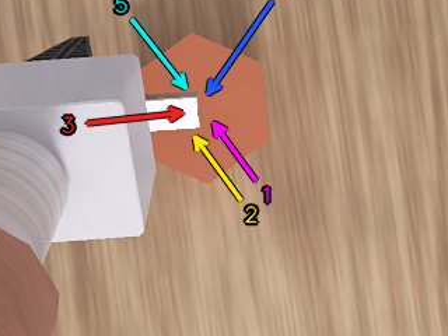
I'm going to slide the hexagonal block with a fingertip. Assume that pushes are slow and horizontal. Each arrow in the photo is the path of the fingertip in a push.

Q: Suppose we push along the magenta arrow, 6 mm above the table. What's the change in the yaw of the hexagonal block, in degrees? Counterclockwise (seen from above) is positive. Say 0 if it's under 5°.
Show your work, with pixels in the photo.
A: The push goes from [255, 179] to [214, 123].
In the photo, it goes mostly up.
The center of mass is at [202, 108].
The push's line passes through the center of mass.
Pushing up, through the center of mass, slides it with almost no turn.
Answer: 0
